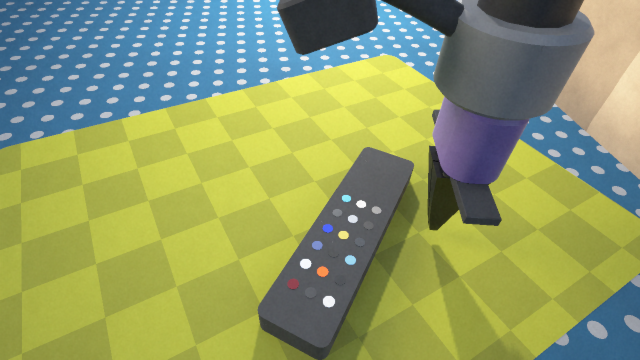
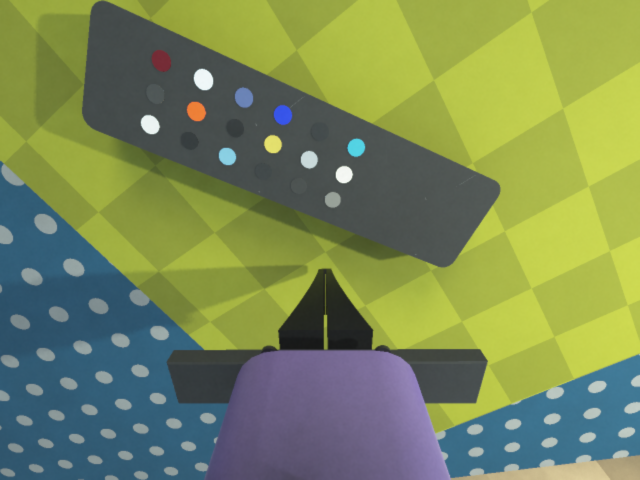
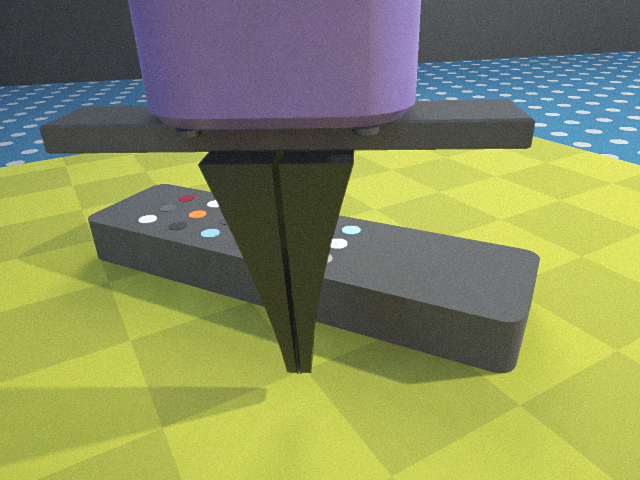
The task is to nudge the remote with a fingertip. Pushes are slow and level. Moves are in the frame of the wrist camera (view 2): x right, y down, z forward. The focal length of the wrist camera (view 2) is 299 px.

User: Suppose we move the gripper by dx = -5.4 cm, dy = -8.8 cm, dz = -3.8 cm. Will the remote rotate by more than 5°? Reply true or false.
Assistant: true
